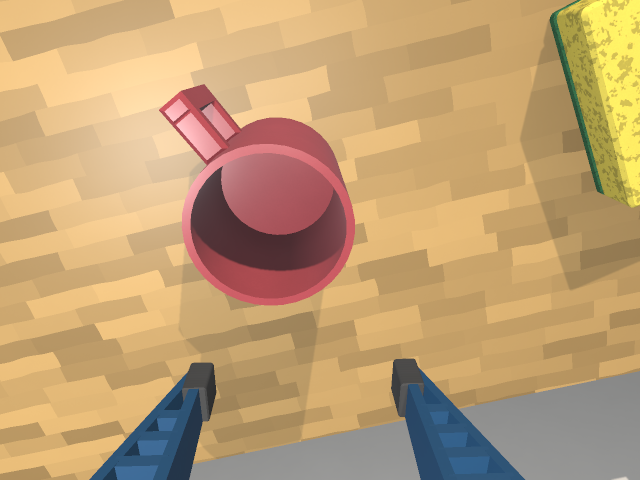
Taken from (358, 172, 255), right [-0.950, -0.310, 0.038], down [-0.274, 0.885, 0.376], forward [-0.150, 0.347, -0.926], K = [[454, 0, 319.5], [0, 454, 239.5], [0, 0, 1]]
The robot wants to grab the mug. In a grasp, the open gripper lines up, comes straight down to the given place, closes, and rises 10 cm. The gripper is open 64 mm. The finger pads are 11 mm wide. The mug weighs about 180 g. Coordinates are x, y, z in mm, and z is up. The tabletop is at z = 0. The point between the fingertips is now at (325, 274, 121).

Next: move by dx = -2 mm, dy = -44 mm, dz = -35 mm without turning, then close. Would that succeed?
No.

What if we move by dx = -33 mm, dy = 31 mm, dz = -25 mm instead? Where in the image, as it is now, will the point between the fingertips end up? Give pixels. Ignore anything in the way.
(353, 409)

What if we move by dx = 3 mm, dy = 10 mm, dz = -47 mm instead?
(291, 324)
